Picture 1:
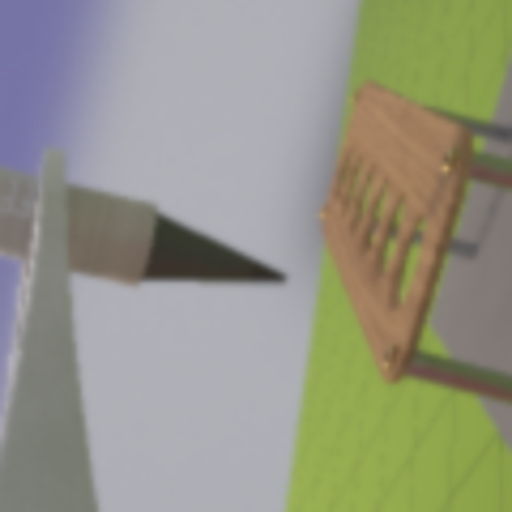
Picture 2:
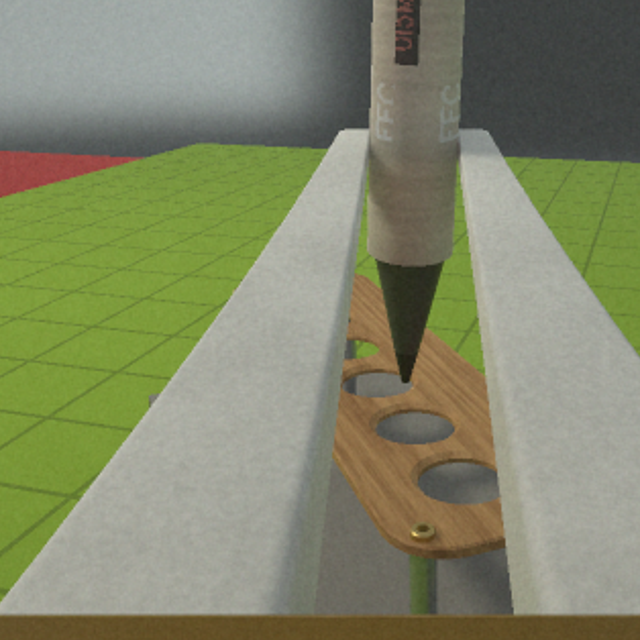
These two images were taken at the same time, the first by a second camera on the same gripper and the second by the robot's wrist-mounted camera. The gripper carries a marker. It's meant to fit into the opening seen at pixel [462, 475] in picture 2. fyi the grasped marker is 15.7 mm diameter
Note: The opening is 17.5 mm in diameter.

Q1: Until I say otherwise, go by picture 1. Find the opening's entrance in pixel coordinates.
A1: (406, 258)

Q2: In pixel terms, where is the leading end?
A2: (286, 279)

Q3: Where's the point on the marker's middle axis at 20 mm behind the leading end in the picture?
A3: (180, 254)

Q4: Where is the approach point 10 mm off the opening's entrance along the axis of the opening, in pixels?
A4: (351, 243)

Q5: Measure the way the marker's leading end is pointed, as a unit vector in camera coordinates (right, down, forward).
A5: [0.97, 0.23, 0.06]

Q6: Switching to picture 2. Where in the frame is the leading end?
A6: (405, 381)

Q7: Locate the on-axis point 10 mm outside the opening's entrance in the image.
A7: (463, 426)

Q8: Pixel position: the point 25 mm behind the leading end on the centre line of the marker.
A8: (409, 257)

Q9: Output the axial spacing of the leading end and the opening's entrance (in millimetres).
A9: 19.1

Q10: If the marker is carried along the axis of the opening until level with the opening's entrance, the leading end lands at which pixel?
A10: (405, 475)

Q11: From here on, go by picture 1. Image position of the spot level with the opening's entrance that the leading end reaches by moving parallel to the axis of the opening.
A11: (387, 305)

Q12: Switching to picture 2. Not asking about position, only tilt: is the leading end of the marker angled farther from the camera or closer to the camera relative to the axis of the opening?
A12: farther

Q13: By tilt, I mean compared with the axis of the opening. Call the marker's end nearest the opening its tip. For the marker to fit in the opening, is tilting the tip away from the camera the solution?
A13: No

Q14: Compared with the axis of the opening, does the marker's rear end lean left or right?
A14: right

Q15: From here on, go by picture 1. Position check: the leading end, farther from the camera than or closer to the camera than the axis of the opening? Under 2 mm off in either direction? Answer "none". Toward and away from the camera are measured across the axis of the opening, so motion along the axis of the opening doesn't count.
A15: farther

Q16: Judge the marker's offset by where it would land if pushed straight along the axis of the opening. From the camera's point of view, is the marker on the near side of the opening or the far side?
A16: The far side.

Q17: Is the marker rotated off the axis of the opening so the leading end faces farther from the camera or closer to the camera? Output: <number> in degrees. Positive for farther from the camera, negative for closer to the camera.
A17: 6

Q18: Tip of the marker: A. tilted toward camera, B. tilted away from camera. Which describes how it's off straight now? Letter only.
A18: B
